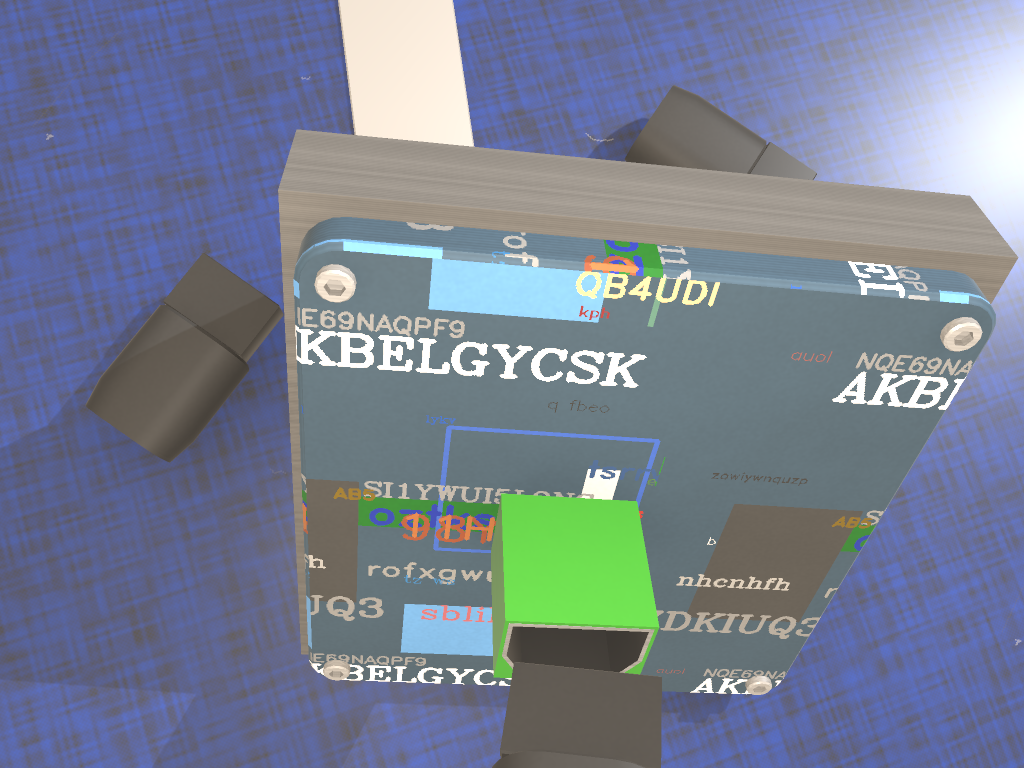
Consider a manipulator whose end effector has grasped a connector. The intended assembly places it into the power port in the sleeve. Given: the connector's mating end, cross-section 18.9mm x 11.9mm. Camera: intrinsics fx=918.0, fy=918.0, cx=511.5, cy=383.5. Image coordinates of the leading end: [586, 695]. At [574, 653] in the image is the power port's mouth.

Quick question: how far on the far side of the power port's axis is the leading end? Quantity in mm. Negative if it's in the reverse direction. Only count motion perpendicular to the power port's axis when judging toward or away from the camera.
-7.2
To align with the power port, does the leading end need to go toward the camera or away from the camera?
Away
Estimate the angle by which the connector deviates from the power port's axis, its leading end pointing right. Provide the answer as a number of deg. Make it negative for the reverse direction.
9
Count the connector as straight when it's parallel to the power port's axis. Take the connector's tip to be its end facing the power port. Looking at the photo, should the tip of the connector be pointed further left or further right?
It should be pointed further left.
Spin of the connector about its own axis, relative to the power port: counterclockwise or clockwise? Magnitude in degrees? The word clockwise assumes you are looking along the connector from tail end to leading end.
Counterclockwise, 9 degrees
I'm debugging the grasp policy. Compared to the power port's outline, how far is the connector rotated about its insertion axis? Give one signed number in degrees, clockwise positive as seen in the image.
-9°
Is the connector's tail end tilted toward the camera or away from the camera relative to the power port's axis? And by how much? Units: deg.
Toward, 6 degrees
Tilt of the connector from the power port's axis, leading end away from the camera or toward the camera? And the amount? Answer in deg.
Away, 6 degrees
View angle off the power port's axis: 59 degrees
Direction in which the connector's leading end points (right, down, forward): [0.14, -0.60, 0.79]
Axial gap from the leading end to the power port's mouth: 10.8 mm
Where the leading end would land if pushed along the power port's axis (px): [579, 624]
